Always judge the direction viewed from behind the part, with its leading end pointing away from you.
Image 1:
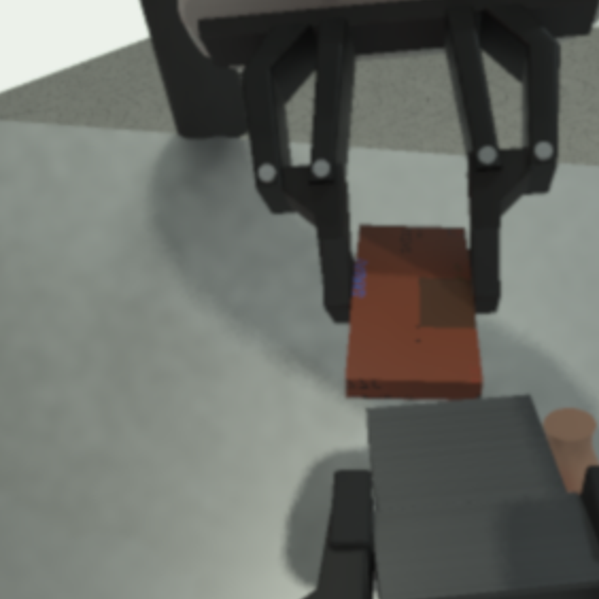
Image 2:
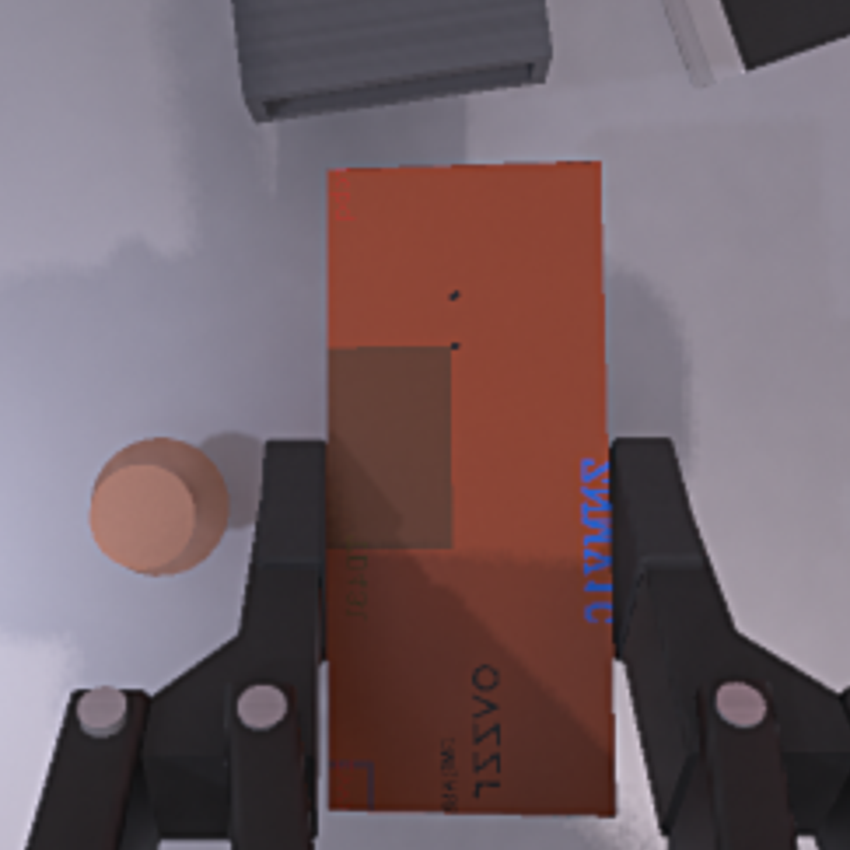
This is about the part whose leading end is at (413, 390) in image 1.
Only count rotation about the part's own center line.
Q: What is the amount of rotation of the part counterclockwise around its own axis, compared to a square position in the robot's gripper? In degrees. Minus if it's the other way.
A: 6

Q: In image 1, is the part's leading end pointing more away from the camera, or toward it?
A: Toward

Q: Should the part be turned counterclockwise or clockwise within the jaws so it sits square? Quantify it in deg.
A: Clockwise, 6 degrees
